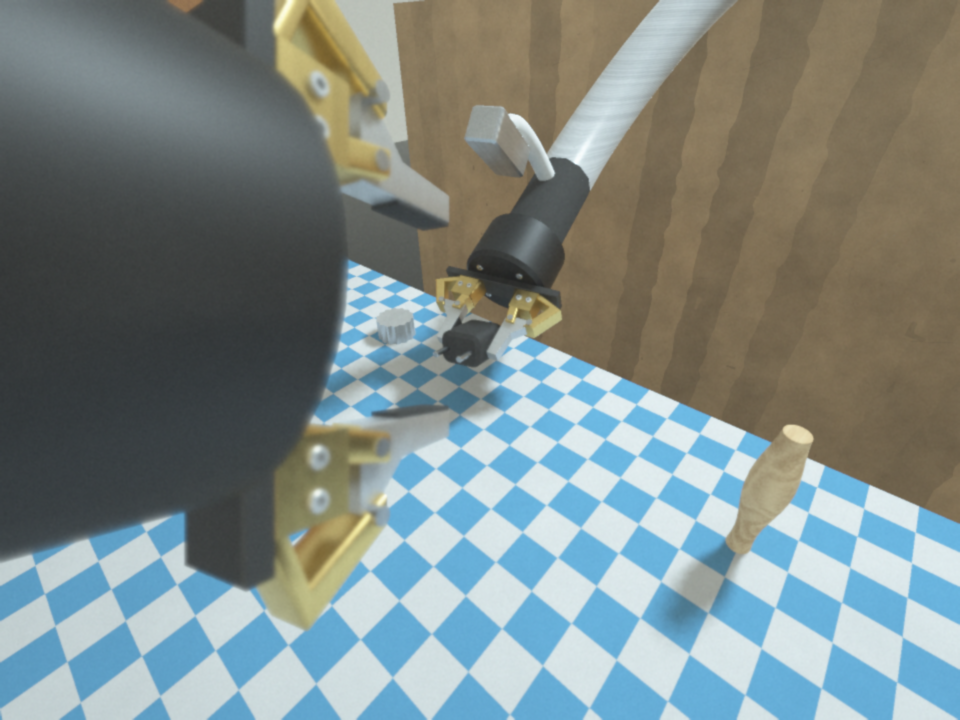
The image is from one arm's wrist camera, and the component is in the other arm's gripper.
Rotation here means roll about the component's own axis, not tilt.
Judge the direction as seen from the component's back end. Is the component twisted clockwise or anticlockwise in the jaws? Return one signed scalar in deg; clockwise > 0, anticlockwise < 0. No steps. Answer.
6.0
